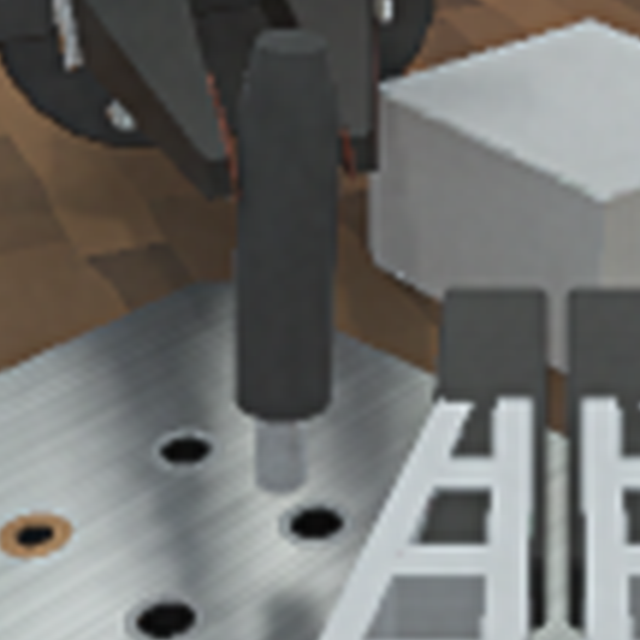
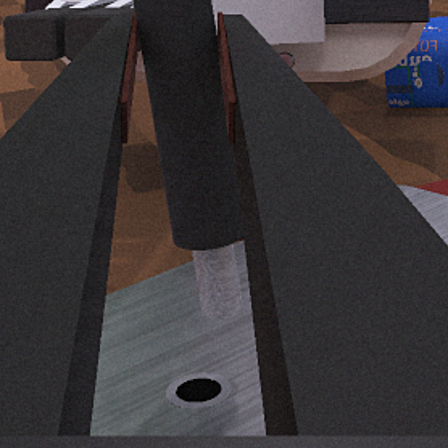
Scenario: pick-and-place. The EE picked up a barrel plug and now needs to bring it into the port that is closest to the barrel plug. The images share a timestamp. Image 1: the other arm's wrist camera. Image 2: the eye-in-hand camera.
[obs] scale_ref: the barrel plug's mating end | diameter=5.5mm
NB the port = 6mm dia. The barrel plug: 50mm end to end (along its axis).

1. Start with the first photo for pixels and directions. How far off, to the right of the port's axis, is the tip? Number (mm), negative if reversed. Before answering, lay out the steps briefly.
Tip at (280, 485), port at (316, 524)
Gap along the axis ≈ 8.4 mm
Pushed straight in, it lands at (282, 548)
Its miss has a component of 34.5 px to the left
Scale that way ≈ 9.2 px/mm
Offset = 34.5 / 9.2 = 3.8 mm
Final answer: -3.8

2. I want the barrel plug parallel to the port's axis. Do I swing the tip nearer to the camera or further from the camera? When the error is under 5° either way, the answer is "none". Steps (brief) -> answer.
Tip at (280, 485)
50 mm back along its center line: (292, 41)
If it were straight, that would be at (262, 44)
The difference has a component of 2.8 px further from the camera
At about 3.9 px/mm, that's 2.8 / 3.9 = 0.7 mm
Its tail end leans asin(0.7 / 50) = 1° that way, so its tip points nearer to the camera
Final answer: none

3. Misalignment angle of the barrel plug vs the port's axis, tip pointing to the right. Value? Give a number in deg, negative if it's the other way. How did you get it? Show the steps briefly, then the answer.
Tip at (280, 485)
50 mm back along its center line: (292, 41)
If it were straight, that would be at (262, 44)
The difference has a component of 29.9 px to the right
At about 10.88 px/mm, that's 29.9 / 10.88 = 2.7 mm
Its tail end leans asin(2.7 / 50) = 3° that way, so its tip points to the left
Final answer: -3

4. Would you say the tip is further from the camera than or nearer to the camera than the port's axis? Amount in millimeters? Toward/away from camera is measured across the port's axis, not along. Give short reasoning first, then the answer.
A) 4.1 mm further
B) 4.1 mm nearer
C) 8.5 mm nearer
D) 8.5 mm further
The first photo: tip at (280, 485), port at (316, 524)
The second photo: tip at (223, 313), port at (198, 390)
Let g be the gap along the axis, d the offset away from the first photo's camera, and s the offset to the right in the first photo
s ≈ -3.7 mm
In the first photo it looks 4.3 mm out along the axis: 0.8 g + 0.6 d + 0.01 s = 4.3
In the second photo it looks 9.1 mm out along the axis: 0.87 g - 0.48 d + 0.07 s = 9.1
Solving: g = 8.5 mm, d = -4.1 mm
Final answer: B

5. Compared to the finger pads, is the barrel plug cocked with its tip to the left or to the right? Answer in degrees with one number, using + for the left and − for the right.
9
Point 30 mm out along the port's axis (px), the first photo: (309, 288)
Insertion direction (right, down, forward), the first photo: [-0.04, 0.88, 0.47]
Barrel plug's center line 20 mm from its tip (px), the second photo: (199, 169)
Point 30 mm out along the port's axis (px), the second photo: (175, 168)
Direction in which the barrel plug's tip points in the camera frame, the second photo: [0.16, 0.98, 0.11]
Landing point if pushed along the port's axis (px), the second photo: (229, 373)

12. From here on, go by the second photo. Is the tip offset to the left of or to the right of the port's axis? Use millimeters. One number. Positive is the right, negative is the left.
4.3

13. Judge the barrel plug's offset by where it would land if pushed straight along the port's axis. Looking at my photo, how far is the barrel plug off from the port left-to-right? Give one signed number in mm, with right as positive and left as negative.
+4.3 mm

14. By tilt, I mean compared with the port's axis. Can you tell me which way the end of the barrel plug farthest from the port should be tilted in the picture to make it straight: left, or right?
Right

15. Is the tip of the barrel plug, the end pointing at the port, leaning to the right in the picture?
Yes
